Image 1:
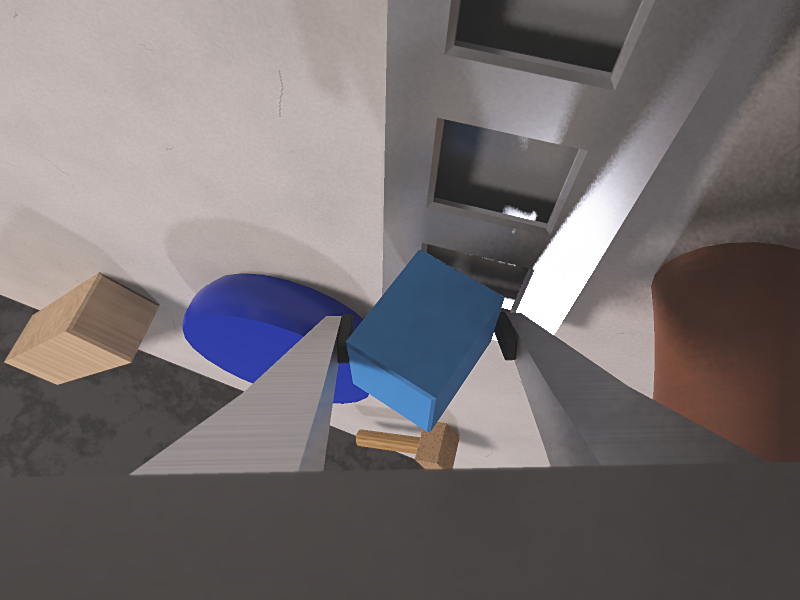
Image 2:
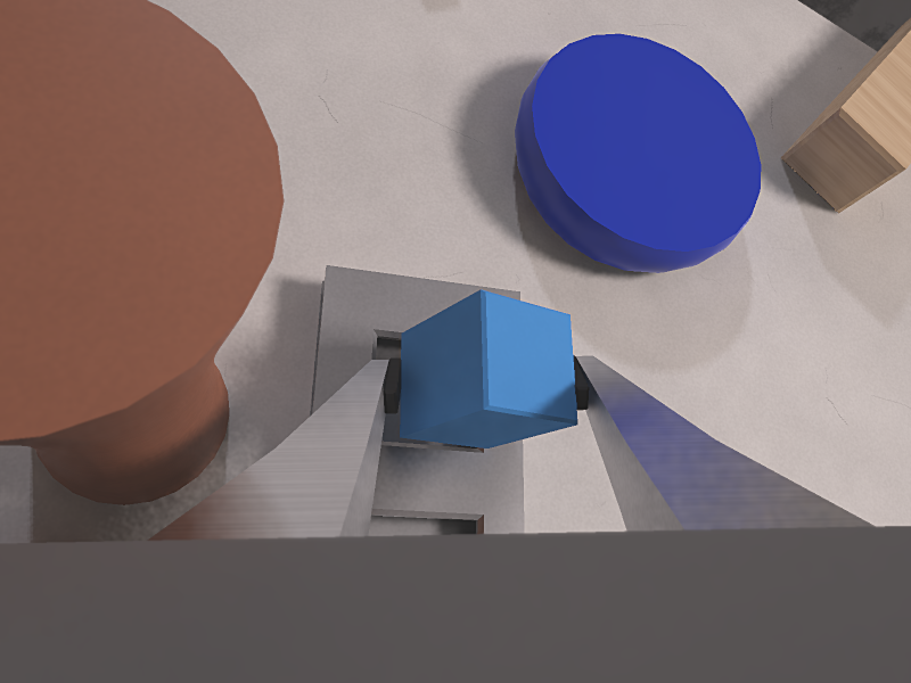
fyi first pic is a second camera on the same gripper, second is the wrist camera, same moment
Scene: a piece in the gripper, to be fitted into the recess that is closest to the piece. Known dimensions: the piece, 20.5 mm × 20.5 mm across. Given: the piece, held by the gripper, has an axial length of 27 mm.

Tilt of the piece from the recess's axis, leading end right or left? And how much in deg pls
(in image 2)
19 deg left
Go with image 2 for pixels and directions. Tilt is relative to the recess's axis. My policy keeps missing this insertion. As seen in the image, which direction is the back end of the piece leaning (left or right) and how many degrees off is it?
Right, 19 degrees
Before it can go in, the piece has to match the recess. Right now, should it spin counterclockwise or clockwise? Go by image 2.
clockwise
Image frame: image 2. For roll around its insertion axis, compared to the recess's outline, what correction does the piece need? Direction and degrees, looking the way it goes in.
Clockwise 2°
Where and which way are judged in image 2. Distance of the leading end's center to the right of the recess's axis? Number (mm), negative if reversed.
2.0
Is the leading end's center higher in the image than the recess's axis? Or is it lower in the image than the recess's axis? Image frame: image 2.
lower
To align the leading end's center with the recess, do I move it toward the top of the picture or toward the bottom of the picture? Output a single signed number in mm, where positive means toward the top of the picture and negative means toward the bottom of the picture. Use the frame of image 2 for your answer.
1.5
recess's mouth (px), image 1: (470, 284)
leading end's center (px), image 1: (458, 295)
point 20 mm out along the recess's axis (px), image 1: (451, 364)
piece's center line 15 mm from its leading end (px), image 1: (420, 347)
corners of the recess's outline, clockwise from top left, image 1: (426, 246), (529, 271), (509, 317), (419, 295)
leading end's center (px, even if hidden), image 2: (443, 392)
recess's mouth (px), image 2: (428, 390)
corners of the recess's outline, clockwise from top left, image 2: (378, 334), (479, 346), (479, 447), (371, 439)
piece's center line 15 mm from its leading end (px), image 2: (489, 374)
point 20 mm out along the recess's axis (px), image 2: (455, 359)
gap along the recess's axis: 4.5 mm
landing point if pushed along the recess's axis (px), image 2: (437, 398)
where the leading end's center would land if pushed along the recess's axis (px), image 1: (462, 278)
